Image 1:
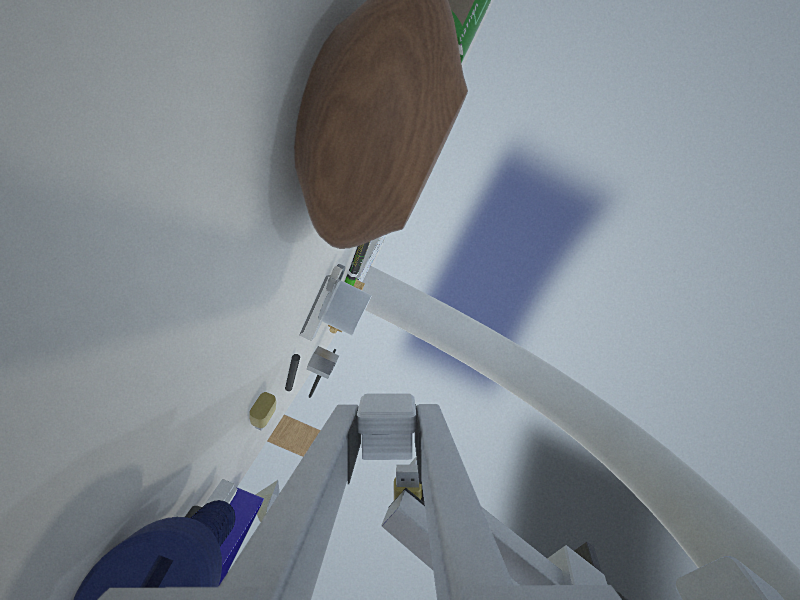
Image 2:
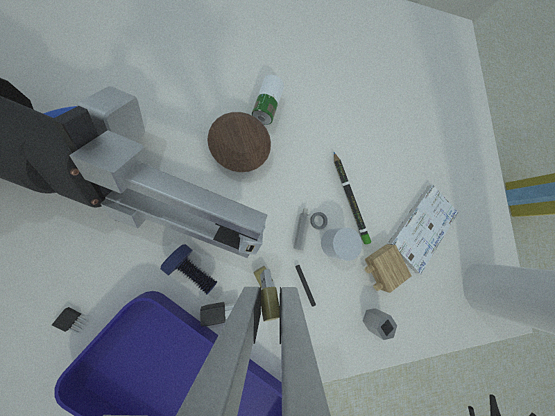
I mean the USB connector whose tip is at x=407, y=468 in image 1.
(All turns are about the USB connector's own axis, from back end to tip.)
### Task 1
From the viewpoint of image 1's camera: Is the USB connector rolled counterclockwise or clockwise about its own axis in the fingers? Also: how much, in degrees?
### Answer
Counterclockwise, 17 degrees

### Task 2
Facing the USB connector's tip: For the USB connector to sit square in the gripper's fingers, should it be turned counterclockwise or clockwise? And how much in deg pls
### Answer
Clockwise, 17 degrees

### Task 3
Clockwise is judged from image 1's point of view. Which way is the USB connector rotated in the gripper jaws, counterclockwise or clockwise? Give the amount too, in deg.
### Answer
Counterclockwise, 17 degrees

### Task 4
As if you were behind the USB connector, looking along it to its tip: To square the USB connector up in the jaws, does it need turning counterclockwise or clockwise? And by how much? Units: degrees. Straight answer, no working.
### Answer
Counterclockwise, 17 degrees
